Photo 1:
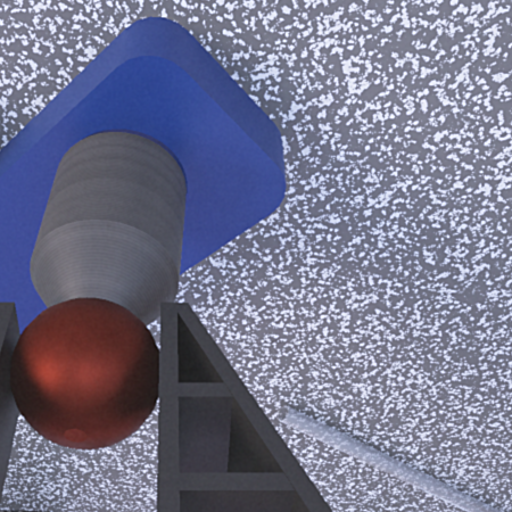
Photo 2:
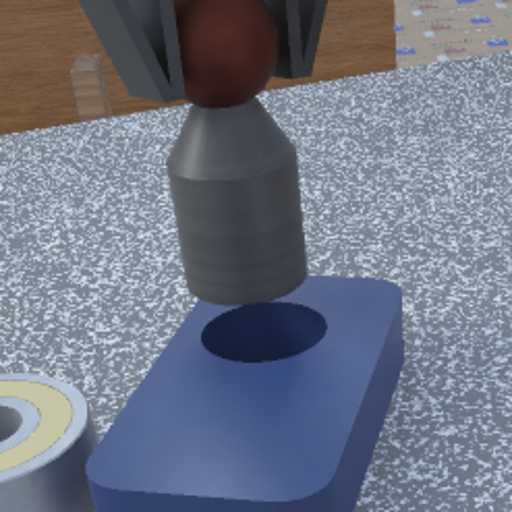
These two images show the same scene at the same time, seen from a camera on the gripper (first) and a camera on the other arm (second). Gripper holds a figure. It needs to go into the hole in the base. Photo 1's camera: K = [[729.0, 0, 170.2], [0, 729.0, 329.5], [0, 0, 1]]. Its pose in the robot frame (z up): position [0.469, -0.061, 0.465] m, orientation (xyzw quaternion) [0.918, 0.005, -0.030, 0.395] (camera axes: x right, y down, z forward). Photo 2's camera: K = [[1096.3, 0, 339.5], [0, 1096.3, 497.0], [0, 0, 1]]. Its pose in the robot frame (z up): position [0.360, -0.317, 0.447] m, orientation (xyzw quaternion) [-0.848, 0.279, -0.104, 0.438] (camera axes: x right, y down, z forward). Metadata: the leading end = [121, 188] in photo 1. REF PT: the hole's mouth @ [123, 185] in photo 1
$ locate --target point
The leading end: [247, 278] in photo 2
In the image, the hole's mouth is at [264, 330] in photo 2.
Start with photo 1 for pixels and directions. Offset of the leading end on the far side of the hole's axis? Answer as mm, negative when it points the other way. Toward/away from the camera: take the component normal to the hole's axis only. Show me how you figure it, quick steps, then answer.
Photo 1: leading end at [121, 188], hole at [123, 185]
Photo 2: leading end at [247, 278], hole at [264, 330]
Let g be the gap along the axis, d the offset away from photo 1's camera, and s the offset to the right in photo 1
s ≈ -0.4 mm
In photo 1 it looks 0.6 mm out along the axis: 0.59 g + 0.81 d = 0.6
In photo 2 it looks 10.4 mm out along the axis: 0.89 g - 0.44 d + 0.13 s = 10.4
Solving: g = 8.9 mm, d = -5.7 mm
=> -5.7
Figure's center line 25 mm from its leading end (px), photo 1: [104, 281]
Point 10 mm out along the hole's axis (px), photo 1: [118, 216]
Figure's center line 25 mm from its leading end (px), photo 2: [230, 152]
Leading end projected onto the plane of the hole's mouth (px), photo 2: [252, 319]
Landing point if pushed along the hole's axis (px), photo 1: [126, 160]
